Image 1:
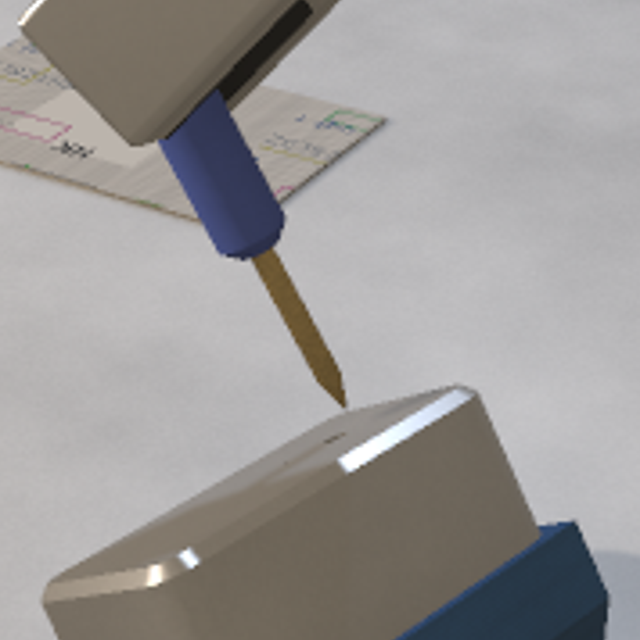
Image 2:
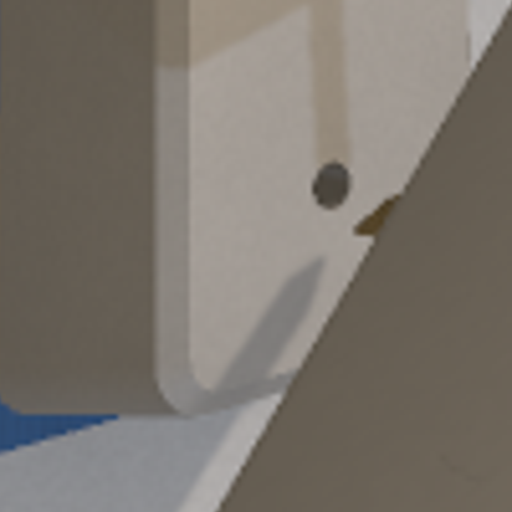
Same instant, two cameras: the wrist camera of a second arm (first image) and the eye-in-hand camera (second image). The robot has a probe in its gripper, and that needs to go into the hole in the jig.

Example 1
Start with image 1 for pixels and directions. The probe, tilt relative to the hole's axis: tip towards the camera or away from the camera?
Away

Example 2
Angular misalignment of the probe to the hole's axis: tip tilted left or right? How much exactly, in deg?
4 degrees right

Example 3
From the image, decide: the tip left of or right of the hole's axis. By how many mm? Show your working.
Tip at (346, 408), hole at (335, 438)
Gap along the axis ≈ 2.5 mm
Pushed straight in, it lands at (354, 426)
Its miss has a component of 22.0 px right
Scale that way ≈ 7.97 px/mm
Offset = 22.0 / 7.97 = 2.8 mm
Answer: 2.8 mm right

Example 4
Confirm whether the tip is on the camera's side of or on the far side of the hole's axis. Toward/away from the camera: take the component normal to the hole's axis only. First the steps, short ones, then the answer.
Image 1: tip at (346, 408), hole at (335, 438)
Image 2: tip at (356, 230), hole at (332, 185)
Let g be the gap along the axis, d the offset away from image 1's camera, and s the offset to the right in image 1
s ≈ 2.8 mm
In image 1 it looks 2.8 mm out along the axis: 0.99 g + 0.15 d = 2.8
In image 2 it looks 2.0 mm out along the axis: 0.63 g + 0.66 d - 0.41 s = 2.0
Solving: g = 2.5 mm, d = 2.4 mm
Answer: Far side
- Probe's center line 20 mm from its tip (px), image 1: (273, 273)
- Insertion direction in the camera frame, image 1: [0.41, 0.91, 0.08]
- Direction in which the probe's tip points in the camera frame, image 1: [0.46, 0.85, 0.26]
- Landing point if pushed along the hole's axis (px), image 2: (334, 232)

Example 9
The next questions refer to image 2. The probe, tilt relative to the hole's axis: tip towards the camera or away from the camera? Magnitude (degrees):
Hard to tell from this view: probably between 16 degrees towards and 17 degrees away. I'd look again from closer, or from another side.
